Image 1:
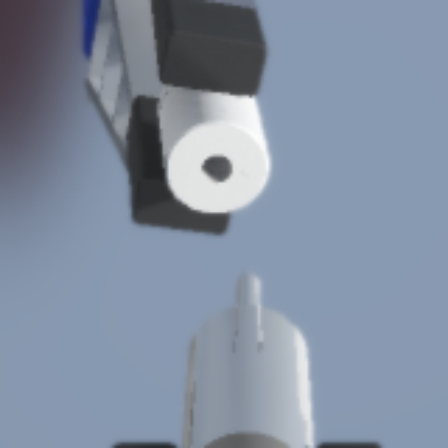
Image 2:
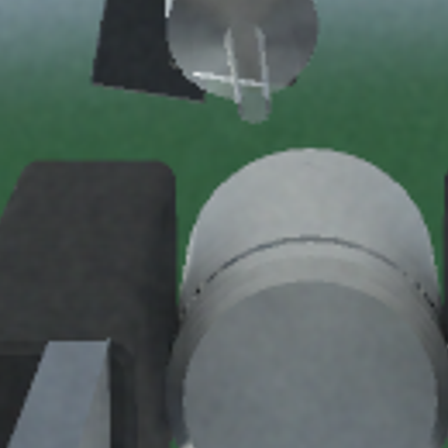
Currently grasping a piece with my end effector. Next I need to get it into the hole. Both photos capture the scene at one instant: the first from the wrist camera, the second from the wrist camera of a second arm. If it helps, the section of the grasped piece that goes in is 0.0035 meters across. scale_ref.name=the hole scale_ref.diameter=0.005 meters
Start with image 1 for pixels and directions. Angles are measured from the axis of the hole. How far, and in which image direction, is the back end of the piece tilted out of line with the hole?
5° to the left
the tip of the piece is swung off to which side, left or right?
right
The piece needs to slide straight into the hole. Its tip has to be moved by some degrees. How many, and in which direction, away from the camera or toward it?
6 degrees, toward the camera.
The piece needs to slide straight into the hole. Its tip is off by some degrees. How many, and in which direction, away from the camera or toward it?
6 degrees, away from the camera.
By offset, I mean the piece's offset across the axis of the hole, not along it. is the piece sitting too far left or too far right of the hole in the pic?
too far right
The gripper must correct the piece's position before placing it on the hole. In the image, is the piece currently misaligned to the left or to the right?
To the right
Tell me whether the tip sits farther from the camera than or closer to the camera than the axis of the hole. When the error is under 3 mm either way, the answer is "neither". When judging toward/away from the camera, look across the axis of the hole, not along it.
Closer
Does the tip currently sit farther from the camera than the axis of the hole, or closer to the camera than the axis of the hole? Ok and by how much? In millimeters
4.5 mm closer
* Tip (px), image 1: (247, 281)
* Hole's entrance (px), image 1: (217, 168)
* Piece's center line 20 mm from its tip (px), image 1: (247, 353)
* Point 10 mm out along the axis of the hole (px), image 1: (222, 198)
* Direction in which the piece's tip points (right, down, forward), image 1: [-0.03, -0.37, 0.93]
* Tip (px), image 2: (254, 108)
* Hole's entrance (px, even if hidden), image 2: (310, 265)
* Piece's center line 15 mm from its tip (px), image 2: (246, 50)
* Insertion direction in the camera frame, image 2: [0.00, 0.22, -0.98]
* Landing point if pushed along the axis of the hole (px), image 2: (238, 264)
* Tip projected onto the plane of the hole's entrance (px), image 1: (222, 141)
